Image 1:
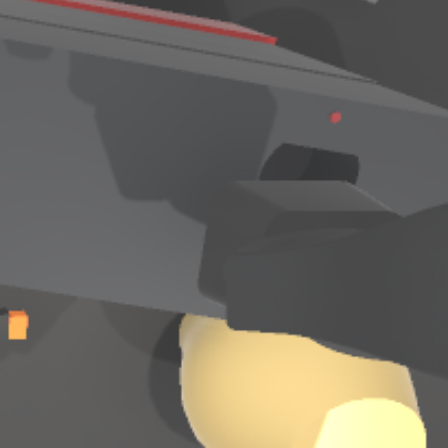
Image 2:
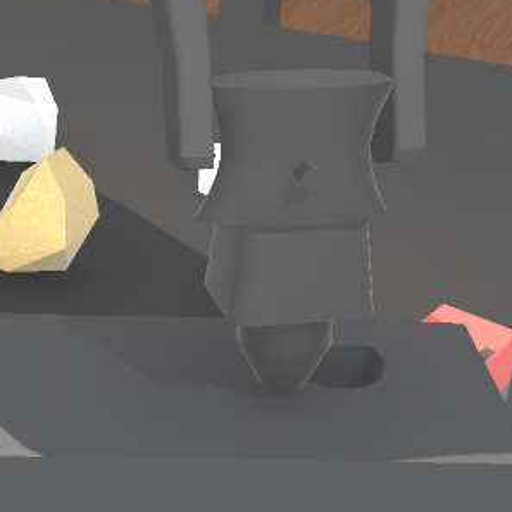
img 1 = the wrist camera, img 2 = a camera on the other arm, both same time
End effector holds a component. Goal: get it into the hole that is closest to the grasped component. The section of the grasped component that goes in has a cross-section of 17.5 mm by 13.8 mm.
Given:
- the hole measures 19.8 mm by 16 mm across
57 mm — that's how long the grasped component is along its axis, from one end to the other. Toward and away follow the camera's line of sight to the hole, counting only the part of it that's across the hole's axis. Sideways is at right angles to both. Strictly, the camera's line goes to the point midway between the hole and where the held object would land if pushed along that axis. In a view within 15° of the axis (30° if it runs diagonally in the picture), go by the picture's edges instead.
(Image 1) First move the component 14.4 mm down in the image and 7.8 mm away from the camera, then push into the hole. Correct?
No. That move goes the wrong way. Tilt the component's tail end 5° down in the image and 4° away from the camera, pivoting on its tip. Turn it 10° clockwise, as seen from its tail end. Shift the component 14.4 mm up in the image and 7.8 mm away from the camera. Then guide it straight in.
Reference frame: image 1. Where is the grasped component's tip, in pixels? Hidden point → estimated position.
(234, 221)
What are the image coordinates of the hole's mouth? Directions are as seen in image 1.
(308, 178)
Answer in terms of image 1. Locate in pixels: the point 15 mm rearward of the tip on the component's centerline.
(272, 240)
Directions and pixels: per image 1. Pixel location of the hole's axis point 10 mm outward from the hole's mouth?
(336, 194)
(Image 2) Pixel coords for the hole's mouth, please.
(335, 361)
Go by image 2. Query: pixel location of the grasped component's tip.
(281, 379)
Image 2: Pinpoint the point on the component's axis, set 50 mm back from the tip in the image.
(297, 120)
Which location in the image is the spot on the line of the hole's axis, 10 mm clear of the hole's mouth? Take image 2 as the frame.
(341, 317)
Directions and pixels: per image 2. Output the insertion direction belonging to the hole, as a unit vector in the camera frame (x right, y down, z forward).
[-0.05, 0.87, 0.48]
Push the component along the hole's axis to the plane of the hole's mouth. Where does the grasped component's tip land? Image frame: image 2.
(280, 389)
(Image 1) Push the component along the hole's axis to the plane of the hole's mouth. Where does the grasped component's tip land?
(229, 217)
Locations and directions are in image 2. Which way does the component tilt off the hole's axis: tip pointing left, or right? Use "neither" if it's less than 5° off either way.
neither
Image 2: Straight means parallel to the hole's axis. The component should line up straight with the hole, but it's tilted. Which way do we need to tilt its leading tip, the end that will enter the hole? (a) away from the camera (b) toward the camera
a
